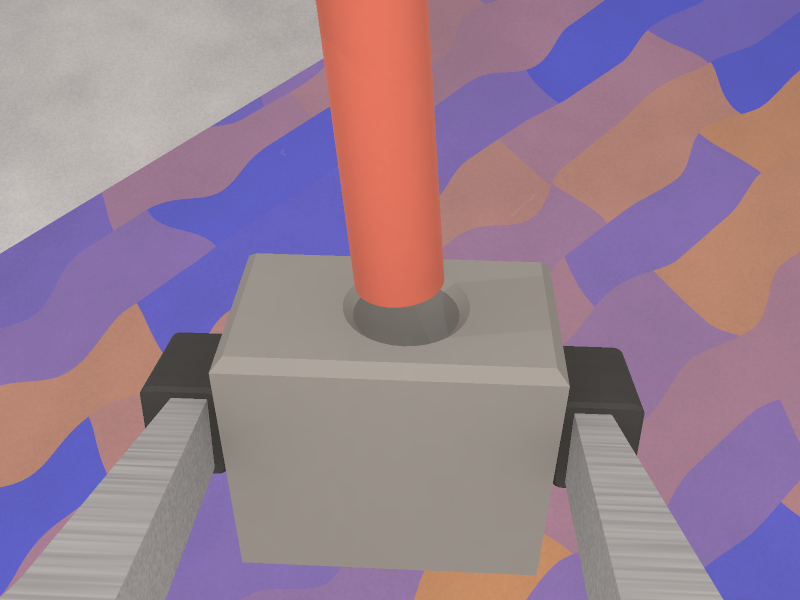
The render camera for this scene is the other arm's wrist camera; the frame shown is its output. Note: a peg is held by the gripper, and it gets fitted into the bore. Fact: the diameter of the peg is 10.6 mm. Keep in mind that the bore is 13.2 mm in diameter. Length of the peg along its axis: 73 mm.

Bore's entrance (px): [406, 305]
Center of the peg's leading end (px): [399, 280]
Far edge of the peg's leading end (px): [399, 256]
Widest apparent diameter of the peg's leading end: 90 px
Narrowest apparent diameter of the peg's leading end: 51 px
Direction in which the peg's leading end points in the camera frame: [0.08, 0.81, 0.59]
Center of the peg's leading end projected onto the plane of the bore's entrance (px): [399, 312]

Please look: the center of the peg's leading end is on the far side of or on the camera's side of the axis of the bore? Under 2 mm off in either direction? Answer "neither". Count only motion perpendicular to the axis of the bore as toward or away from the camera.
neither

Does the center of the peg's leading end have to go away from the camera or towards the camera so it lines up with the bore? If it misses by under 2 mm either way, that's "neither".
neither

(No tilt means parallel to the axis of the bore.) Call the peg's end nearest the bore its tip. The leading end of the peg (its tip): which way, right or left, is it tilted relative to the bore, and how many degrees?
Right, 5°

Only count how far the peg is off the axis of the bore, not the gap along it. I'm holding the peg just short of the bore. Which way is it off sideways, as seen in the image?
Left.

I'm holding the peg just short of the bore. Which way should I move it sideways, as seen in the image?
Right.

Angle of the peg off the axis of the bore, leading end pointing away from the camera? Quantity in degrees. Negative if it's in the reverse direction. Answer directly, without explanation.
-1
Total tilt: 5°
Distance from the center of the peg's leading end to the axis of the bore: 1.8 mm
